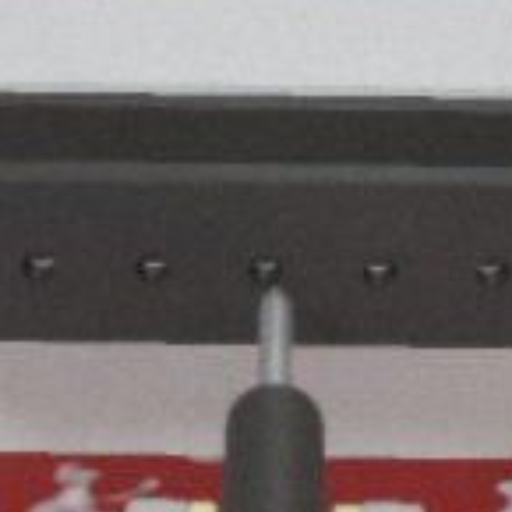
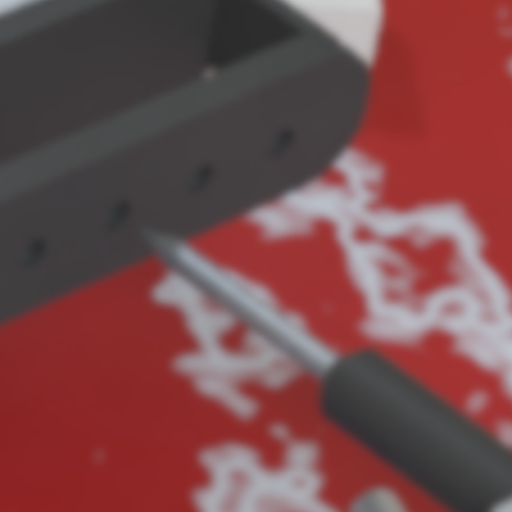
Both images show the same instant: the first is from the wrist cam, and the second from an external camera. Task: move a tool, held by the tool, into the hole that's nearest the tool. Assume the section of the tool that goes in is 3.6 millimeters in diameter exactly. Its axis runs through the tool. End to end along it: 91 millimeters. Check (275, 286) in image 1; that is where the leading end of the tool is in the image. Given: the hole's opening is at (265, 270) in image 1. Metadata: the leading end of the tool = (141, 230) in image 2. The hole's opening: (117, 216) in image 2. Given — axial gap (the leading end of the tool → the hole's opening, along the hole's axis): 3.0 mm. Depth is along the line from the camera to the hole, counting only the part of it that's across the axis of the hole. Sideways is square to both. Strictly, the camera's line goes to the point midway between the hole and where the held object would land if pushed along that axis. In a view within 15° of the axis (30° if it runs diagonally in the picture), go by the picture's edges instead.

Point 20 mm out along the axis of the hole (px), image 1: (263, 349)
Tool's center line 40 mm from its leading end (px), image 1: (274, 451)
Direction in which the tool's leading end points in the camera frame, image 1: [0.02, -0.50, 0.86]
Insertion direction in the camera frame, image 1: [0.02, -0.53, 0.85]
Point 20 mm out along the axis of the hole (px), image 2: (232, 306)
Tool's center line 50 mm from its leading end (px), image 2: (446, 454)
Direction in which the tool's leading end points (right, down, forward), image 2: [-0.54, -0.46, 0.70]
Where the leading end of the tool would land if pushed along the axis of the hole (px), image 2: (124, 216)
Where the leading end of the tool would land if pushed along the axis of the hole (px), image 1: (276, 276)
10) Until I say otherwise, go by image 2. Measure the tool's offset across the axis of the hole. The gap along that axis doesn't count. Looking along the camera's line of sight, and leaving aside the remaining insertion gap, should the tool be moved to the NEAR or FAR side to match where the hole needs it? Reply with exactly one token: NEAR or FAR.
NEAR
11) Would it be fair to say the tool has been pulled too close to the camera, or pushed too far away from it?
pushed
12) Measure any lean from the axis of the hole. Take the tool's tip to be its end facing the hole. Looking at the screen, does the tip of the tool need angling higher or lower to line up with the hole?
Higher
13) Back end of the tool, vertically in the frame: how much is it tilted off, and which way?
2°, up
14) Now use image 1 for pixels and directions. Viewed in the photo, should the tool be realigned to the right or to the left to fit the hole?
Left
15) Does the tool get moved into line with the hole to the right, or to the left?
left
